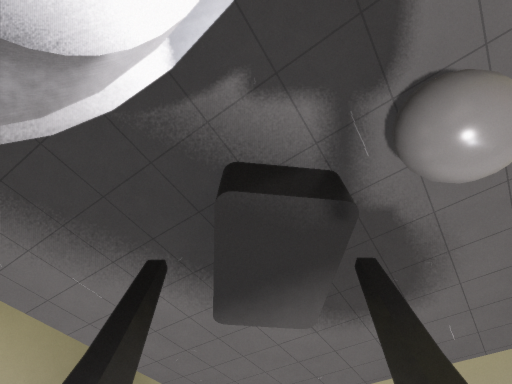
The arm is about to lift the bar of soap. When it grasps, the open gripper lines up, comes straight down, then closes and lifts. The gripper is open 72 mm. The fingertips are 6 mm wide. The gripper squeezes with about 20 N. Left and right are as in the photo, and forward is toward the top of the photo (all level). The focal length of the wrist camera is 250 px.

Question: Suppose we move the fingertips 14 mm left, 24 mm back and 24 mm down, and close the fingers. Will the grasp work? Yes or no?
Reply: No

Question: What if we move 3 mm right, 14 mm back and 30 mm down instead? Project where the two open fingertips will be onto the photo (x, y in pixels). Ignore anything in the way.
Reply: (195, 236) and (336, 235)

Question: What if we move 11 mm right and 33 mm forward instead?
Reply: (181, 191) and (413, 188)
